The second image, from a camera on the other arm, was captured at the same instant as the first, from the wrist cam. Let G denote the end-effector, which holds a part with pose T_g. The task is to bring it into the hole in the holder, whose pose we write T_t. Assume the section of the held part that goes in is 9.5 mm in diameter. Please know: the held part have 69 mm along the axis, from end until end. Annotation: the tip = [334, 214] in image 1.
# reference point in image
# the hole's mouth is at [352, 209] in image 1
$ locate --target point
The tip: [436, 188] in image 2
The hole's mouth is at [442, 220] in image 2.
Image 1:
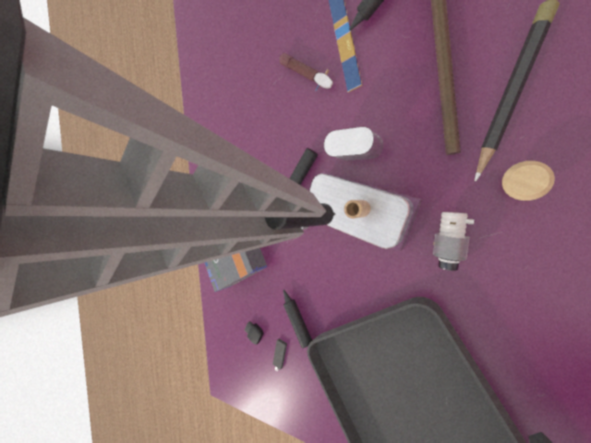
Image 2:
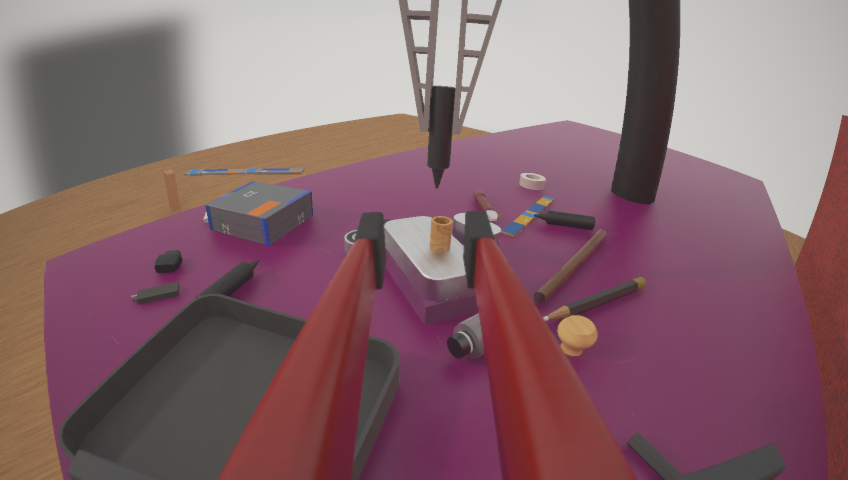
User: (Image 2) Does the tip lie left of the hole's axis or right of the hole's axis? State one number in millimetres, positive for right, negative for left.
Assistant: -5.3
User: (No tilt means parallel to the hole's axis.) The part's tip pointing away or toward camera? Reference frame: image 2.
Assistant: toward
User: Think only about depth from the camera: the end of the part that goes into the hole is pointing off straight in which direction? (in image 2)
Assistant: Toward the camera
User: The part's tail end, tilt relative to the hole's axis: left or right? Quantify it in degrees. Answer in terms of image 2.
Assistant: 0°
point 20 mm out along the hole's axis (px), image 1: [342, 209]
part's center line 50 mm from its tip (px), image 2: [441, 115]
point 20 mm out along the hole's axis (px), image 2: [444, 193]
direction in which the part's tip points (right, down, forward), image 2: [-0.06, 0.90, 0.43]
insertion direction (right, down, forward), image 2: [-0.05, 0.89, 0.46]
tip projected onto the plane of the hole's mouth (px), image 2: [434, 219]
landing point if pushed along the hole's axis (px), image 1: [347, 212]
